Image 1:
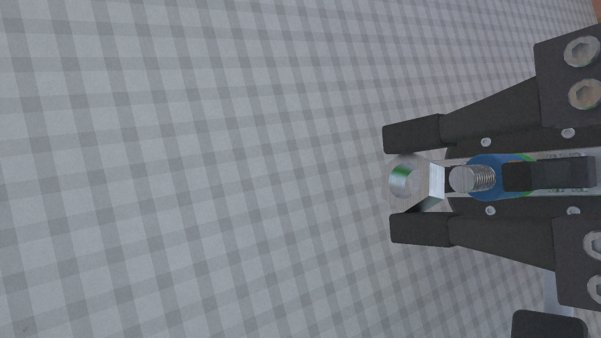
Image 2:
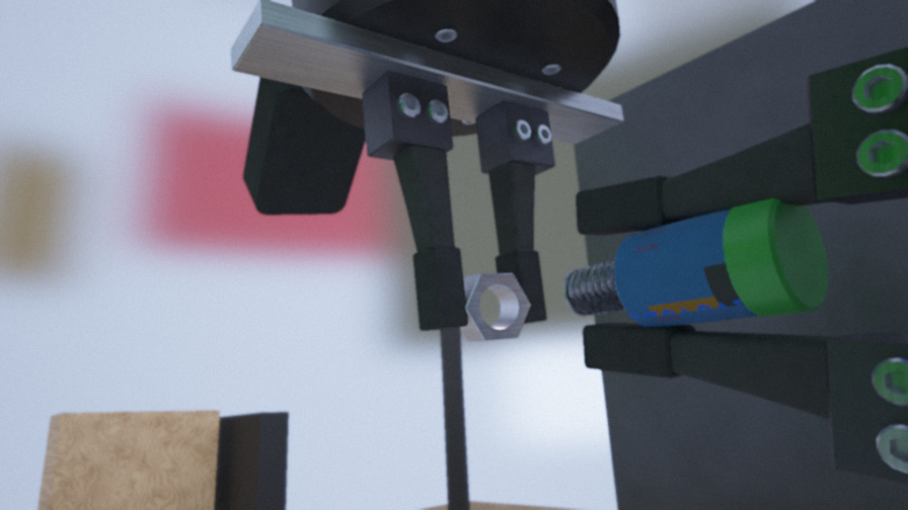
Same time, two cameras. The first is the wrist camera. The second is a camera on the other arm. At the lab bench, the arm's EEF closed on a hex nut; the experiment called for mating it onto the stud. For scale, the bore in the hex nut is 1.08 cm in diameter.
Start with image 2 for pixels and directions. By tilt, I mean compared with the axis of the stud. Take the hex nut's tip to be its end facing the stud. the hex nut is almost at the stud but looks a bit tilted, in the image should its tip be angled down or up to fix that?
its tip should be angled up.
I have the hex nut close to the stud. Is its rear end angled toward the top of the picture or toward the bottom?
Top
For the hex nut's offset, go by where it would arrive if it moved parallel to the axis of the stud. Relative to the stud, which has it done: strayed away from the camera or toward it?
toward
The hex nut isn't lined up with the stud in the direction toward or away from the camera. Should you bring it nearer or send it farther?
Farther
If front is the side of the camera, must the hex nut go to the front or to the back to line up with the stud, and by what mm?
To the back, 0.8 mm.
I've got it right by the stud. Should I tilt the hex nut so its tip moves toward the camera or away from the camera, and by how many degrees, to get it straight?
Tip away from the camera, 11°
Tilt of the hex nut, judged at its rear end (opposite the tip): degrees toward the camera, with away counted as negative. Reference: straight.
-11°
